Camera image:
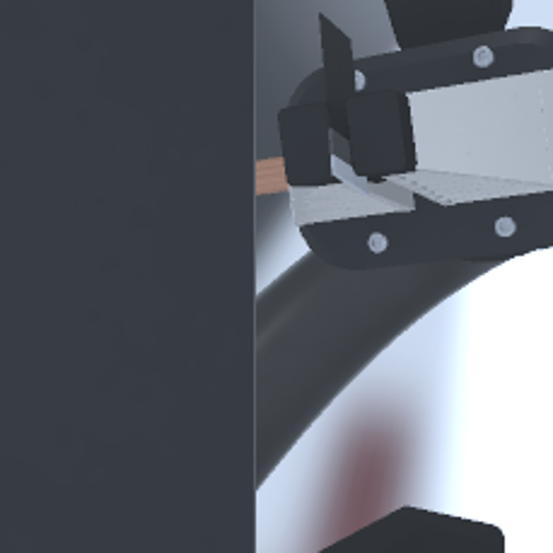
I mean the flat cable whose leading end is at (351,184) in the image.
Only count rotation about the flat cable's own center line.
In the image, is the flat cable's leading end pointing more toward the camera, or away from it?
toward
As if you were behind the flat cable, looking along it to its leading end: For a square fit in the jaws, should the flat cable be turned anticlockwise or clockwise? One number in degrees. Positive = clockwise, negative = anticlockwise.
-14
